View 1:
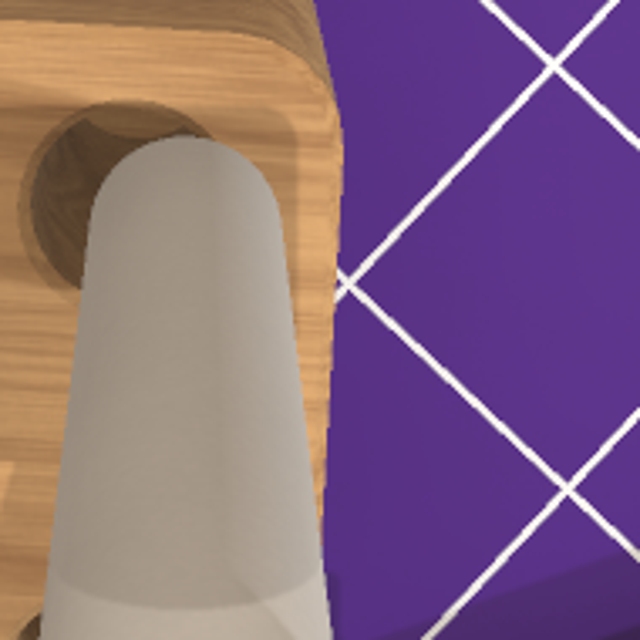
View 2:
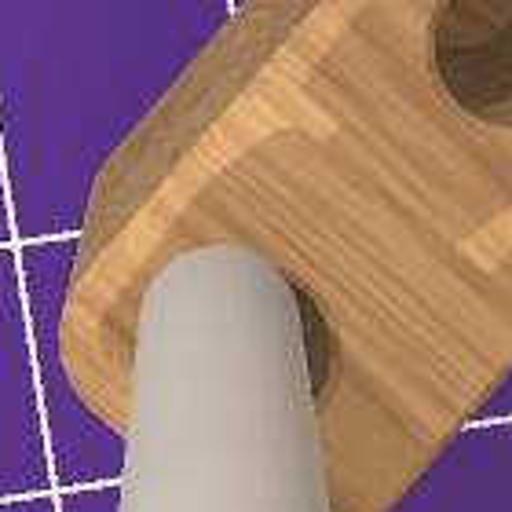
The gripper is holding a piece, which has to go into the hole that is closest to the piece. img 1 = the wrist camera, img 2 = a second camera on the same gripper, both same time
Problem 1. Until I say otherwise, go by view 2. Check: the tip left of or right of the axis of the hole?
left
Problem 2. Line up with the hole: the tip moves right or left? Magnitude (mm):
3.4 mm right
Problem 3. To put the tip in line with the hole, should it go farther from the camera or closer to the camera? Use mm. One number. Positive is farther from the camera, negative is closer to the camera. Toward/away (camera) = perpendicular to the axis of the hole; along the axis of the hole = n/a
4.5
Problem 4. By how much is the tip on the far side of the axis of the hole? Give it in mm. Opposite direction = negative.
-4.5
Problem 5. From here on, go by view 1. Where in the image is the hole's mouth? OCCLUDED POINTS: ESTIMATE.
[128, 209]
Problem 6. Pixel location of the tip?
[185, 228]
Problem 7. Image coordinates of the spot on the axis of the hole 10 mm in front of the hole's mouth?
[125, 248]
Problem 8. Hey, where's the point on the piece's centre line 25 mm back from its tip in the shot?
[185, 337]
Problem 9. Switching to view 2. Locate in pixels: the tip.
[219, 323]
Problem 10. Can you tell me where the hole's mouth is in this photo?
[250, 356]
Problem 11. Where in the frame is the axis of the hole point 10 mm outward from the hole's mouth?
[252, 388]
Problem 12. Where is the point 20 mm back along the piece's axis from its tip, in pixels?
[221, 389]
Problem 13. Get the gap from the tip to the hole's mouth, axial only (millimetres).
1.7
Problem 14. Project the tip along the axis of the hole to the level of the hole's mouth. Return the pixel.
[219, 318]
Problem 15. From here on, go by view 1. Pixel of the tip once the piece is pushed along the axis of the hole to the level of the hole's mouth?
[185, 222]
